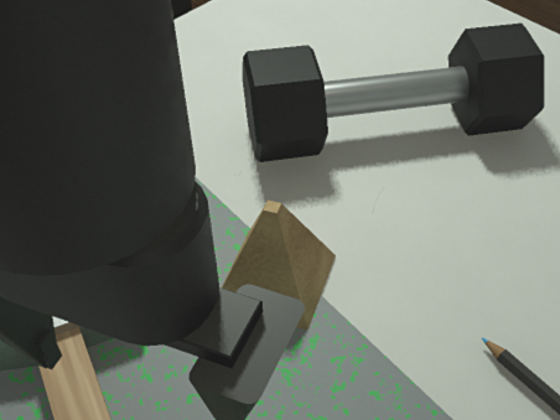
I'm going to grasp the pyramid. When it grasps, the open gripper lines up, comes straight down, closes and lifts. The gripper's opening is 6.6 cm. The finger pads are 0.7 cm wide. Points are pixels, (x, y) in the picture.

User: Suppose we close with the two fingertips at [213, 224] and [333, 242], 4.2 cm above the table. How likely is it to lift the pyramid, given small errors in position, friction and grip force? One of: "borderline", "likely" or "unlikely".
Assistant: likely
